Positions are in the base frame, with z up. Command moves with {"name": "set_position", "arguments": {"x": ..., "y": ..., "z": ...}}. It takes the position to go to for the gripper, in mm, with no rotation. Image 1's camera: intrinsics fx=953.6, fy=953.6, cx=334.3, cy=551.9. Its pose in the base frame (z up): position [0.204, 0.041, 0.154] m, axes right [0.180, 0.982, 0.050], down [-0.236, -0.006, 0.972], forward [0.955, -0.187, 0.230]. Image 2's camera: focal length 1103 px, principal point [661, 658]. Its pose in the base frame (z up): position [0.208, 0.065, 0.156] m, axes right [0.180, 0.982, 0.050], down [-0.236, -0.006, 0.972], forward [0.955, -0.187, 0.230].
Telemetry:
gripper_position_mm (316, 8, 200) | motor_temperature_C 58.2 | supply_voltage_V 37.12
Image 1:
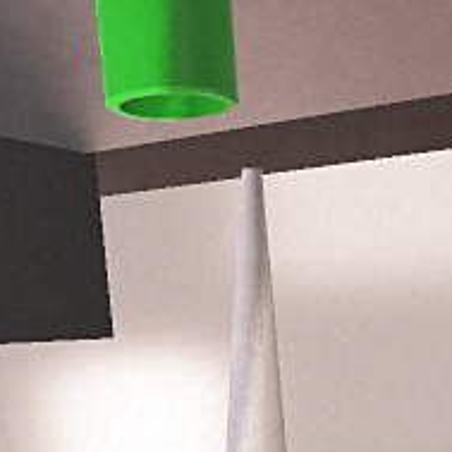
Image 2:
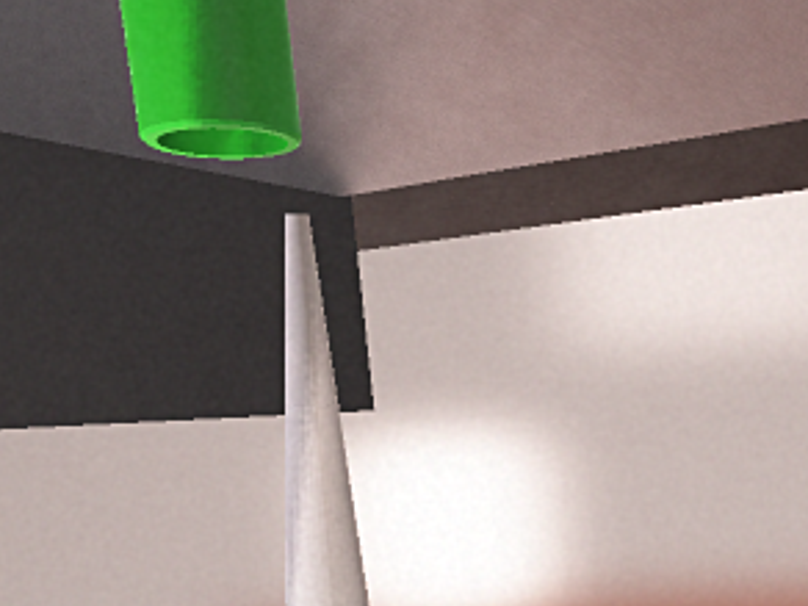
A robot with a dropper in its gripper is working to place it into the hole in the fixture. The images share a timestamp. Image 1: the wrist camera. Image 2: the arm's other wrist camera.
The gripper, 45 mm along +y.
{"name": "set_position", "arguments": {"x": 316, "y": 53, "z": 200}}

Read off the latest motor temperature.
58.2 C

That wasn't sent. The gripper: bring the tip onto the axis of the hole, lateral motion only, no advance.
{"name": "set_position", "arguments": {"x": 323, "y": -3, "z": 200}}
